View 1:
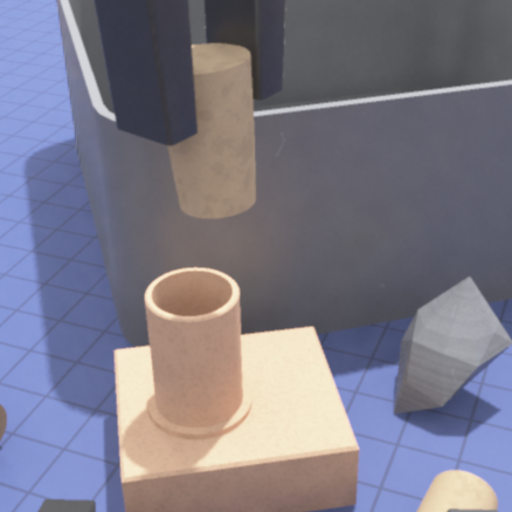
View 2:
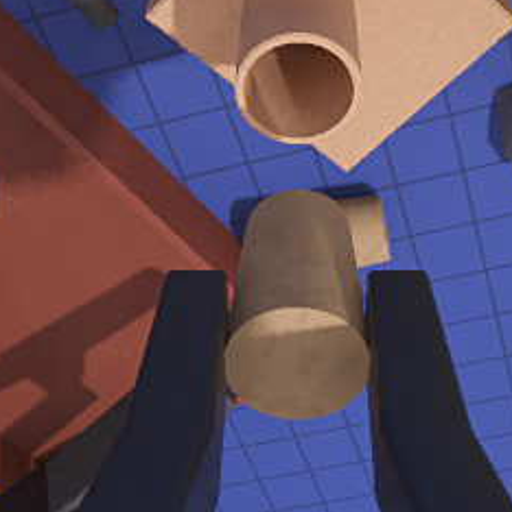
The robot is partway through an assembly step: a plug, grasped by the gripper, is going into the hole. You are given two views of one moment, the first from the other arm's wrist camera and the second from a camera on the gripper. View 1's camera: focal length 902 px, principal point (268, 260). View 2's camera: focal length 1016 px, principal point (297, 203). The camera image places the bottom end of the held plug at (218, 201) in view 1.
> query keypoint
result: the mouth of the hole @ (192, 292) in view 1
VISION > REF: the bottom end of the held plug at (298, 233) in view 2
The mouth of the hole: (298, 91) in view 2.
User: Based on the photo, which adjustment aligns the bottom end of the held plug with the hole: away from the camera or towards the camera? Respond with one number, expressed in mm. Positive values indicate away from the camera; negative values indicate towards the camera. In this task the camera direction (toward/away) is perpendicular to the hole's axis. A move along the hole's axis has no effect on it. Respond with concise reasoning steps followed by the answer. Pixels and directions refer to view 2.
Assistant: View 2: tip at (298, 233), hole at (298, 91)
View 1: tip at (218, 201), hole at (192, 292)
Let g be the gap along the axis, d the offset away from view 2's camera, and s the offset to the right in view 2
s ≈ -0.1 mm
In view 2 it looks 19.6 mm out along the axis: 0.5 g + 0.86 d = 19.6
In view 1 it looks 16.9 mm out along the axis: 0.83 g - 0.39 d + 0.41 s = 16.9
Solving: g = 24.4 mm, d = 8.6 mm
Answer: -8.6

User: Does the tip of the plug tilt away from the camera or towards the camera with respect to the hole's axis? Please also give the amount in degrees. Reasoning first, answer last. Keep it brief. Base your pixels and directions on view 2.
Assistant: If it were straight, the plug would be seen about 38° from end-on
It's seen about 34° from end-on
Its back end leans 38 - 34 = 4° towards the camera, so its tip points away from the camera
Answer: away, 4°

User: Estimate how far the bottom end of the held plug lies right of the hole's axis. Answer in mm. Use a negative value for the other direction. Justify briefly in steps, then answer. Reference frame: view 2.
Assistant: Tip at (298, 233), hole at (298, 91)
Gap along the axis ≈ 24.4 mm
Pushed straight in, it lands at (298, 138)
Its miss has a component of 0.5 px left
Scale that way ≈ 6.41 px/mm
Offset = 0.5 / 6.41 = 0.1 mm
Answer: -0.1
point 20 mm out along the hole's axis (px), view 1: (186, 208)
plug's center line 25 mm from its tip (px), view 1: (203, 73)
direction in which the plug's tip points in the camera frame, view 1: [0.08, 0.86, 0.50]
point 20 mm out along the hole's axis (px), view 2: (298, 165)
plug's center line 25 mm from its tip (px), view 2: (297, 350)
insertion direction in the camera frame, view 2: [0.00, -0.60, 0.80]
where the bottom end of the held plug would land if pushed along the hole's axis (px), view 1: (223, 306)
